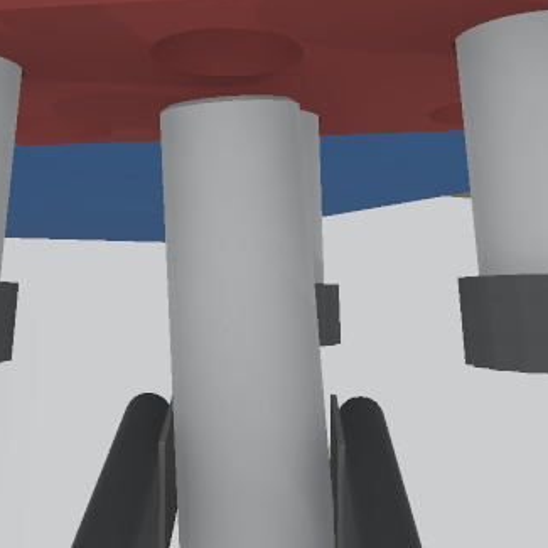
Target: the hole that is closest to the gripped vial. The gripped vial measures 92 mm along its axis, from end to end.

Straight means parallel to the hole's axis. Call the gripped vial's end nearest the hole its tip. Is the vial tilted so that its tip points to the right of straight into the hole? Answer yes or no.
no

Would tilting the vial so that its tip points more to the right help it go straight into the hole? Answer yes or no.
yes

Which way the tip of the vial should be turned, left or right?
It should be turned to the right.

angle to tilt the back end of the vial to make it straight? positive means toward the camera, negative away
+7°

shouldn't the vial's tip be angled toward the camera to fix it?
no

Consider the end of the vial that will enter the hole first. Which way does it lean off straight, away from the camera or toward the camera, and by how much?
Toward the camera, 7°

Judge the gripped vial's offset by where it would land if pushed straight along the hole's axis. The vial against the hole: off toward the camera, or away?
away

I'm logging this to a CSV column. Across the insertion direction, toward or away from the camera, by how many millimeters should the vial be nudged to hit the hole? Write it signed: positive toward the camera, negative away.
10.1

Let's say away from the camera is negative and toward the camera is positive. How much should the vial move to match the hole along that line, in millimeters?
+10.1 mm
